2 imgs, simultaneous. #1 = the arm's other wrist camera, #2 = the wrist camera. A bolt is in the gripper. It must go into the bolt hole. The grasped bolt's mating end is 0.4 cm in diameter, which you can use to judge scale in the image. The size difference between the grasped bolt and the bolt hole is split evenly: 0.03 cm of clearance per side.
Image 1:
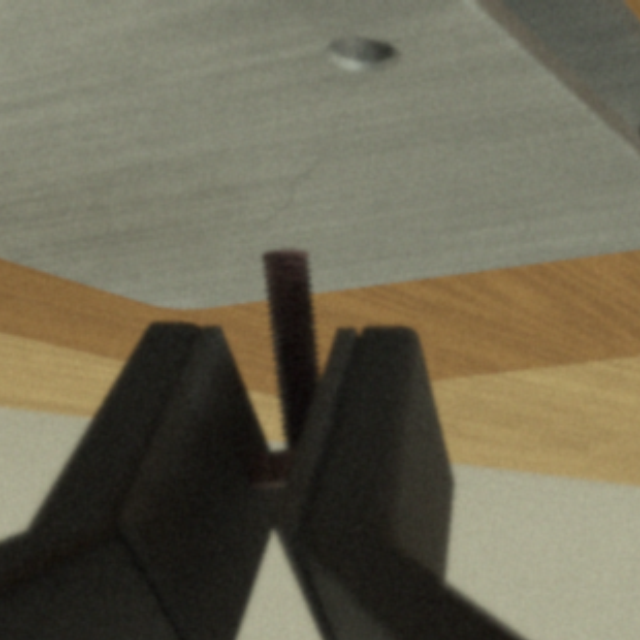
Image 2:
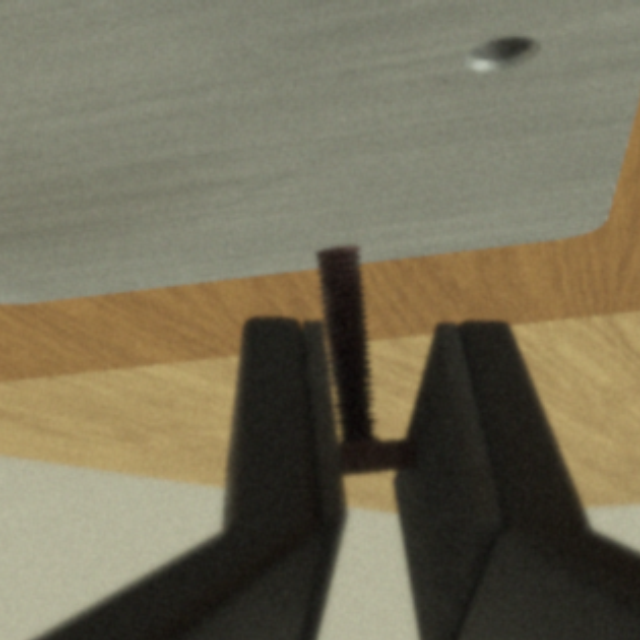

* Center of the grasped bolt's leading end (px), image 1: [285, 253]
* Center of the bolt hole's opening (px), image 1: [362, 54]
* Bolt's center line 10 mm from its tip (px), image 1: [297, 371]
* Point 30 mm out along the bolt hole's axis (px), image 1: [366, 451]
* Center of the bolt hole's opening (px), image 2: [501, 54]
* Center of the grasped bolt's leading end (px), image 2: [337, 249]
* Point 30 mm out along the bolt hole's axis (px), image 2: [530, 444]
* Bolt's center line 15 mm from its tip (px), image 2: [355, 422]
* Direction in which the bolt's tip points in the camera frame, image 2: [-0.11, -0.99, 0.00]
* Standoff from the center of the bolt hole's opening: 10.8 mm
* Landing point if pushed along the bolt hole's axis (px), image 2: [330, 129]
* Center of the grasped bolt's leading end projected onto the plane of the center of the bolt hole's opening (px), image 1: [285, 131]
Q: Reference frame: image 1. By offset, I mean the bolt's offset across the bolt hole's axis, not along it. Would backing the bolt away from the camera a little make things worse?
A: Yes
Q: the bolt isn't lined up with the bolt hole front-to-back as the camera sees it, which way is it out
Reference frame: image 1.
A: back, away from the camera
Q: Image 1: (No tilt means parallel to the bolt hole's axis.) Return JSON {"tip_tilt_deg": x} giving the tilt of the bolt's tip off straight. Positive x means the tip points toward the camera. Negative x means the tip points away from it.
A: {"tip_tilt_deg": 4}
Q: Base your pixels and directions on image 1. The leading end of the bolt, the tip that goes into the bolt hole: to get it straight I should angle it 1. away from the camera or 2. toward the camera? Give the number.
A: 1
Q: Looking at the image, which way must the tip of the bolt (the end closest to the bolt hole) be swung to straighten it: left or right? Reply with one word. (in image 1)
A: right
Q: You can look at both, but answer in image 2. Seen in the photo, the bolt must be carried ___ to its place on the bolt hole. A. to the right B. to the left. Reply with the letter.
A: A
